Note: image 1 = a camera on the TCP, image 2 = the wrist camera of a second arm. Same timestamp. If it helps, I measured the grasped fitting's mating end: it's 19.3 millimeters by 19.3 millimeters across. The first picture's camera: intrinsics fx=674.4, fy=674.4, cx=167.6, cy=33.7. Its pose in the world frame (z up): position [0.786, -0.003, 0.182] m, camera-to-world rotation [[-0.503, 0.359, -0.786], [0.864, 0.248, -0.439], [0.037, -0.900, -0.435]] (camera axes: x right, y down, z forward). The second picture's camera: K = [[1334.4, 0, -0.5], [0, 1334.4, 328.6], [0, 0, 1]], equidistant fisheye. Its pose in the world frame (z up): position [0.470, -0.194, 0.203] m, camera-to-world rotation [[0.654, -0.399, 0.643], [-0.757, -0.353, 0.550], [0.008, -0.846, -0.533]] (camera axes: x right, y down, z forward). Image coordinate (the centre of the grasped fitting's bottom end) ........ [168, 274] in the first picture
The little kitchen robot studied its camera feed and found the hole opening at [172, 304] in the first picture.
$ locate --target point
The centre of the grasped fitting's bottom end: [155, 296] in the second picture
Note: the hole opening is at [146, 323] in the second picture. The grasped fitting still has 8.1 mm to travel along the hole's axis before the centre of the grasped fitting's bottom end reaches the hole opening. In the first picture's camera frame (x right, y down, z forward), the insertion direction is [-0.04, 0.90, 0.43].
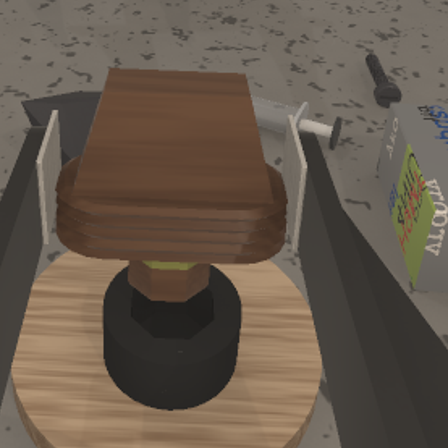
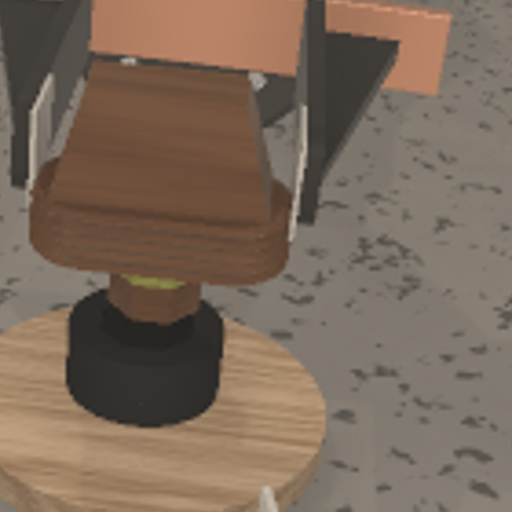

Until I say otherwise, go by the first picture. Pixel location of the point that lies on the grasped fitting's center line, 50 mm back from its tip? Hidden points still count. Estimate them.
[177, 88]
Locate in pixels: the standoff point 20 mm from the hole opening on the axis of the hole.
[176, 242]
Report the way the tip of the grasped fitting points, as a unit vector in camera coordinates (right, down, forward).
[-0.04, 0.94, 0.33]
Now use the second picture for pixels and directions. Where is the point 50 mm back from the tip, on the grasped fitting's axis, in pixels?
[168, 88]
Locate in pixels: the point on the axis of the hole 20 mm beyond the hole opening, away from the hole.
[153, 242]
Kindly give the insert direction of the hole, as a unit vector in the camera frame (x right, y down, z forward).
[-0.01, 0.85, 0.53]
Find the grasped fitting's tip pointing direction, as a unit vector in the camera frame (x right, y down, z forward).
[0.01, 0.78, 0.62]
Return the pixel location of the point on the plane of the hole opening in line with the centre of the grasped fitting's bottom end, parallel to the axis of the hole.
[152, 328]
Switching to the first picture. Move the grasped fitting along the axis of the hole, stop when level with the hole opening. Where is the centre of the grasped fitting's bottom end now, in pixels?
[167, 298]
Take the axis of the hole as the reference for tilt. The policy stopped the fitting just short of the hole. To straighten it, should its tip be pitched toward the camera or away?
Its tip should be pitched away from the camera.
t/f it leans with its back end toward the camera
false
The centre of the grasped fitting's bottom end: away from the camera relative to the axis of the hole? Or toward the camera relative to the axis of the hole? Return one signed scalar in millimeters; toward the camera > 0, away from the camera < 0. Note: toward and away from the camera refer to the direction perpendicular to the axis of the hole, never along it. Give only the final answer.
-1.6
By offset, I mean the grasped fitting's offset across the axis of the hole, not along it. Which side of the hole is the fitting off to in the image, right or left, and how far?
Left, 1.5 mm
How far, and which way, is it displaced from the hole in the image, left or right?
1.5 mm left
